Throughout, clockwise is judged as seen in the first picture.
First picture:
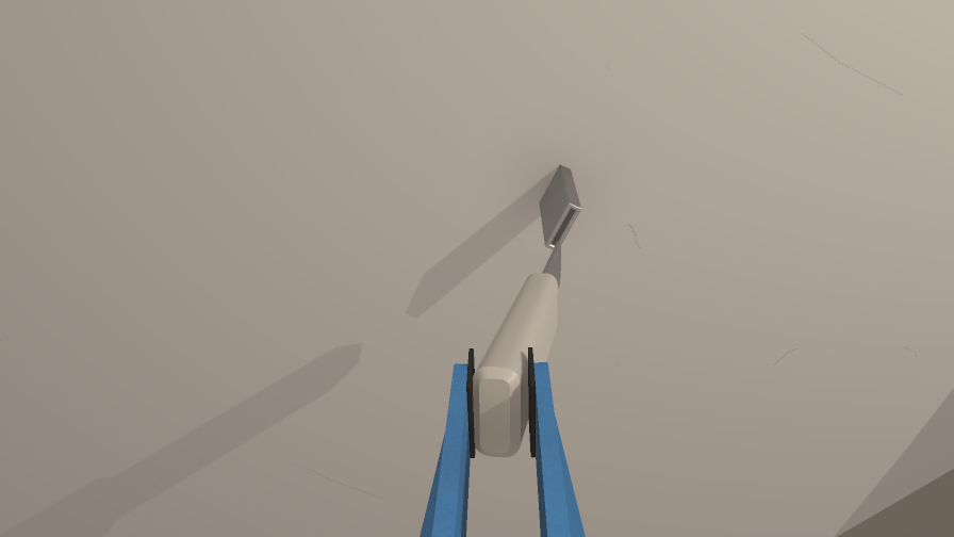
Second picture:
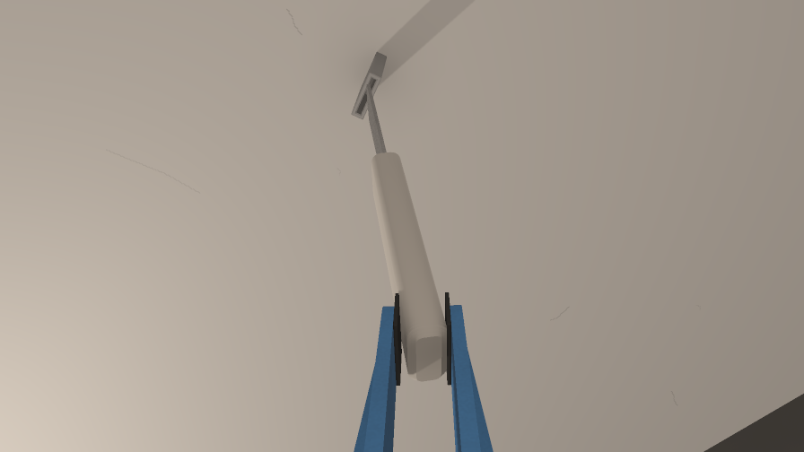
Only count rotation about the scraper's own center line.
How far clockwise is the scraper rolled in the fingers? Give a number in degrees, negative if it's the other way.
1
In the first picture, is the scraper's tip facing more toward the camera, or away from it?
Away
